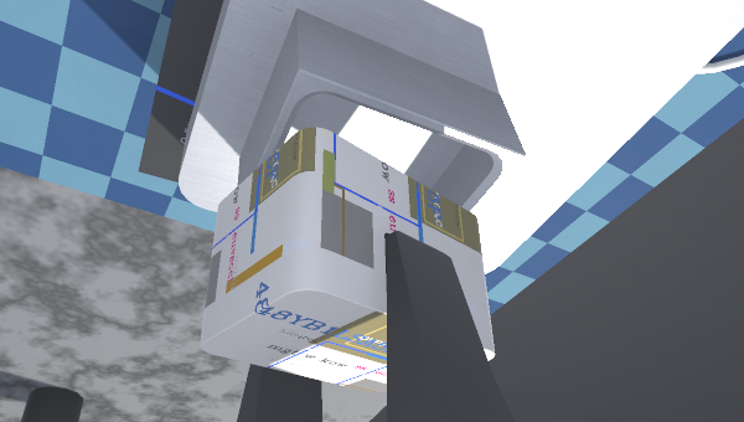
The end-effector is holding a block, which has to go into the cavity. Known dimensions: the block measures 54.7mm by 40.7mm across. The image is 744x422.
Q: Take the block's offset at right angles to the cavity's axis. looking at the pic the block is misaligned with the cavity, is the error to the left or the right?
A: to the left
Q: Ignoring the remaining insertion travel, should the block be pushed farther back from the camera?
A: Yes.
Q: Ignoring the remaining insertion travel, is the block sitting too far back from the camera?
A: No.
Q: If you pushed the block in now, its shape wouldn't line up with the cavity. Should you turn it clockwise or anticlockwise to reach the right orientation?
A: Turn it anticlockwise.
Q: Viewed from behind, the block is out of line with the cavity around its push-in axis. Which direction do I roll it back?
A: Counterclockwise
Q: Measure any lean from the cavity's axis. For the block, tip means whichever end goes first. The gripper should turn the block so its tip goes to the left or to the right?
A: So the tip goes to the left.
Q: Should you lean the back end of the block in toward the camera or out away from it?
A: toward
